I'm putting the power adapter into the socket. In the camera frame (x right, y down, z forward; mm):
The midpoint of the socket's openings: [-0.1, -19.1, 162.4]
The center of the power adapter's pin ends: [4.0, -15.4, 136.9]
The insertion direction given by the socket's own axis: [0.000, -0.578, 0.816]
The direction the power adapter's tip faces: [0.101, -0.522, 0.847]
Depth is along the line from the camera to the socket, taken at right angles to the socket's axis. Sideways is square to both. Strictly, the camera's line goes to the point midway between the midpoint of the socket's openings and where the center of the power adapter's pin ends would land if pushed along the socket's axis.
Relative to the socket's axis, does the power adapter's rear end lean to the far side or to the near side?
near side

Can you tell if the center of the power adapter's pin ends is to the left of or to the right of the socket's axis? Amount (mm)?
4 mm right

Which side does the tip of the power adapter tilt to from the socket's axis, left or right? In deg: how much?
6° right

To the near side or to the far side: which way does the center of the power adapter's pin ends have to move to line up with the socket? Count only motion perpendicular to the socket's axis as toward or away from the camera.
far side
